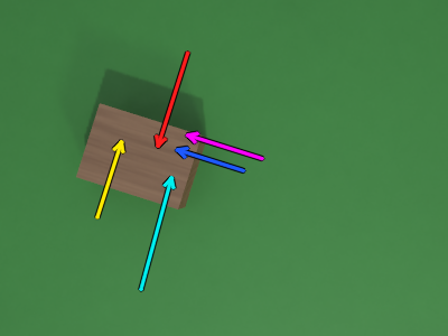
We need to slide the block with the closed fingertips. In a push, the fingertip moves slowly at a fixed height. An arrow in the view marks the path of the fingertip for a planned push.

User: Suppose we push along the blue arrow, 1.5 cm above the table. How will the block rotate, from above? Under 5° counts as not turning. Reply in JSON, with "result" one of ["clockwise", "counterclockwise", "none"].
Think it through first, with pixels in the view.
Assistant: The push goes from (243, 170) to (177, 149).
In the view, it goes mostly left.
The center of mass is at (143, 157).
The push's line passes above the center of mass.
Pushing left, above the center of mass, turns it counterclockwise.
Answer: {"result": "counterclockwise"}
